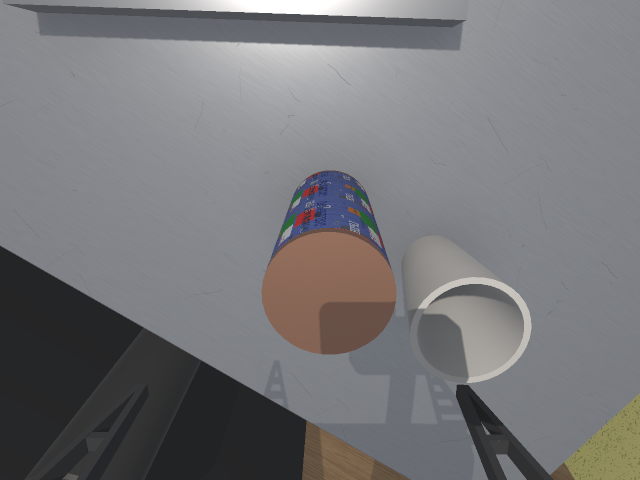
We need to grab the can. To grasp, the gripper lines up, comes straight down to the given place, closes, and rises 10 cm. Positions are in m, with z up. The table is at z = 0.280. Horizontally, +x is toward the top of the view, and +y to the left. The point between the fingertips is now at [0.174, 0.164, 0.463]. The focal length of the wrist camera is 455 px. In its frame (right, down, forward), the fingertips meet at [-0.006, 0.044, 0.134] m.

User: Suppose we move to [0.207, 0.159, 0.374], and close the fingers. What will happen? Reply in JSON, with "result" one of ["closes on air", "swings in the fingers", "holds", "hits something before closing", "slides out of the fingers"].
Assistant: {"result": "slides out of the fingers"}

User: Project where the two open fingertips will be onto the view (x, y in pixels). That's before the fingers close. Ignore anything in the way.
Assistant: [225, 207] and [424, 205]

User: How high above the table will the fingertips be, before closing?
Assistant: 0.094 m

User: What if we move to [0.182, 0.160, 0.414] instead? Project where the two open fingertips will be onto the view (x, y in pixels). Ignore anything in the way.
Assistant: [205, 293] and [436, 292]

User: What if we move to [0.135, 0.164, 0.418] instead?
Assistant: [200, 398] and [419, 399]

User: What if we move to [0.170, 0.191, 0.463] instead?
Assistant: [59, 399] and [361, 400]

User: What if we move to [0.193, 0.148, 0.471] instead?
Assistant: [188, 346] and [533, 346]

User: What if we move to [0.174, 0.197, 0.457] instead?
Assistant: [50, 374] and [341, 375]

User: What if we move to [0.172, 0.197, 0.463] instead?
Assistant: [39, 392] and [342, 393]

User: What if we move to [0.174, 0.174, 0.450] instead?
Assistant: [135, 363] and [415, 363]

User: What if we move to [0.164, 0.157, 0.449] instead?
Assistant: [188, 385] and [462, 386]
